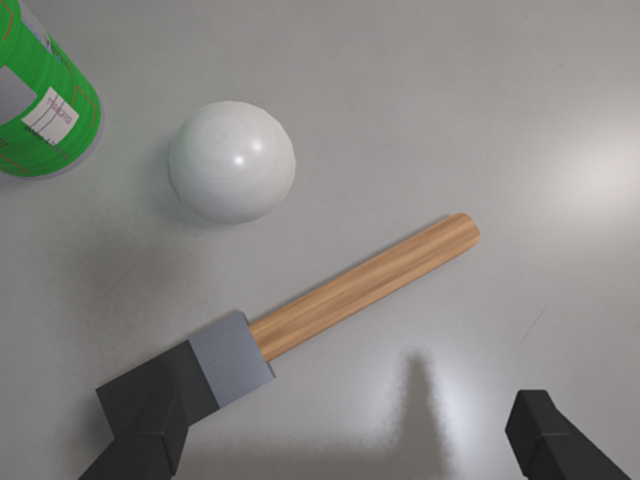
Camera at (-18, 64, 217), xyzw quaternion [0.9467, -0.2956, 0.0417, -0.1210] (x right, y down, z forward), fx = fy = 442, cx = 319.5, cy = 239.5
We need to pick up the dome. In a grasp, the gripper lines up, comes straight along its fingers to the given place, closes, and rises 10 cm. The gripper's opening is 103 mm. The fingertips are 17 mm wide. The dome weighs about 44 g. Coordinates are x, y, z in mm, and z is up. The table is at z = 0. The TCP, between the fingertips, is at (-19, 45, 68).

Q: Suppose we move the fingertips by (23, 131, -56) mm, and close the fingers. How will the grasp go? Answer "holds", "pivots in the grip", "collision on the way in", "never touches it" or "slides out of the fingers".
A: holds

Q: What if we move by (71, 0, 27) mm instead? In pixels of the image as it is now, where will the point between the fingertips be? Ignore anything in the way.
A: (559, 268)
